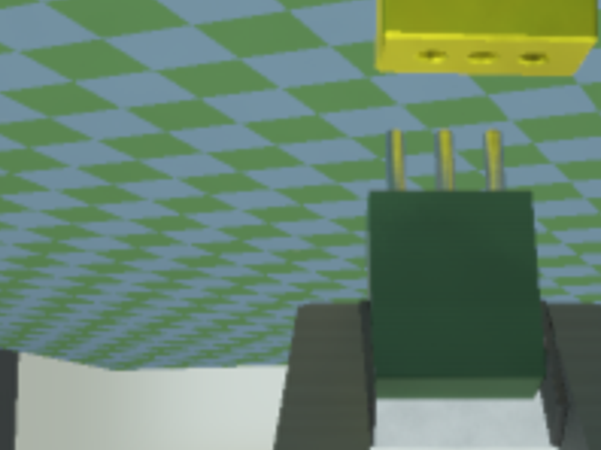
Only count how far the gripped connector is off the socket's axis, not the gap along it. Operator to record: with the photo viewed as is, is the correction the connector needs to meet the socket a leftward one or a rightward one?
Rightward

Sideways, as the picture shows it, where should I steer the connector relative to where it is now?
Further right

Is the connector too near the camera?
No

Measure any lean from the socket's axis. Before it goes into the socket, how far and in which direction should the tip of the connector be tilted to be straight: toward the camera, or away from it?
16° toward the camera

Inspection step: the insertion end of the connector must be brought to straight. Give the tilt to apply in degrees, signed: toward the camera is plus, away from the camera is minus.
16°

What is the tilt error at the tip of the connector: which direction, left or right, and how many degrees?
Left, 3°
